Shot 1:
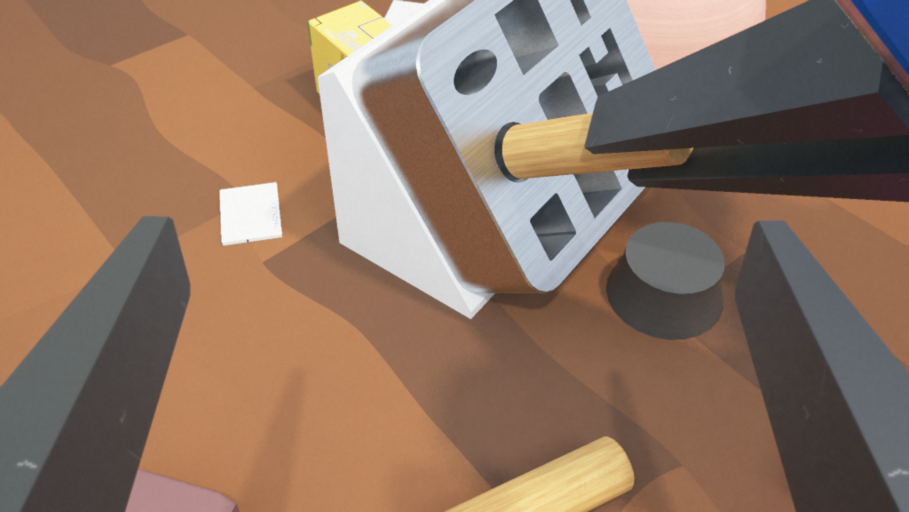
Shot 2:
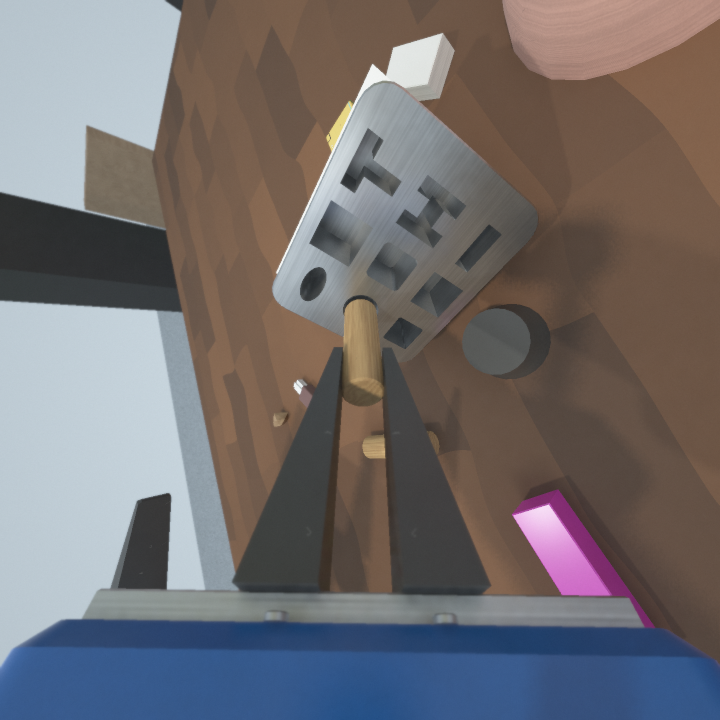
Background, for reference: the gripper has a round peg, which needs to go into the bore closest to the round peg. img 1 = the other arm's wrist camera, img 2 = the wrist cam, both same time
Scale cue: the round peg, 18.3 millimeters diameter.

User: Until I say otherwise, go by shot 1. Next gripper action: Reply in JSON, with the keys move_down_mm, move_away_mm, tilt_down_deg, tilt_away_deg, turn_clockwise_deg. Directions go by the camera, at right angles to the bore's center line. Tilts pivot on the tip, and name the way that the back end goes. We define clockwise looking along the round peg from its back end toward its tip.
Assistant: {"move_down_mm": -0.1, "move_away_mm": 0.0, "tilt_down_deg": -2, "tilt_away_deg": -1, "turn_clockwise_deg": 0}
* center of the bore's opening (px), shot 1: (516,152)
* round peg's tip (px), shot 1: (519,152)
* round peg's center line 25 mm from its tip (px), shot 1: (577,144)
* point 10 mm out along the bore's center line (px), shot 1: (537,148)
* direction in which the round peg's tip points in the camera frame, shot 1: [-0.67, 0.00, 0.74]
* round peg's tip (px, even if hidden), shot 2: (360,312)
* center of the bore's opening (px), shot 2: (360,310)
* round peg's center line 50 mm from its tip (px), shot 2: (362,373)
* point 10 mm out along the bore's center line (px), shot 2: (360,320)
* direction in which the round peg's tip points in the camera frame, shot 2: [-0.02, -0.67, 0.74]
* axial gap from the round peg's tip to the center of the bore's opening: 0.0015 m
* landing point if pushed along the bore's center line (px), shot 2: (360,310)
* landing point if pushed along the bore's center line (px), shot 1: (516,152)
